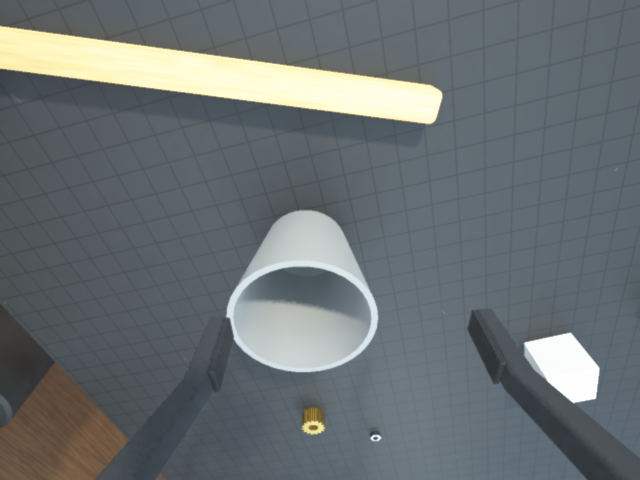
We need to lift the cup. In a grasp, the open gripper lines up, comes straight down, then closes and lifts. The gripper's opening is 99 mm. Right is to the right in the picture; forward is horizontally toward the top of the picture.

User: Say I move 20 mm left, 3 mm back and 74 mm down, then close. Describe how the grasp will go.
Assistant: It slips out as the fingers close.
